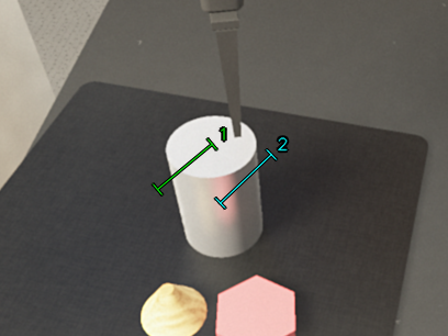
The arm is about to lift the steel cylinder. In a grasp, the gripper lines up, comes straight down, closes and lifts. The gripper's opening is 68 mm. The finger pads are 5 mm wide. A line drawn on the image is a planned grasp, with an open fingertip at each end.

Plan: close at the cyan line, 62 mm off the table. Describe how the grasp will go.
A finger hits the steel cylinder on the way in.
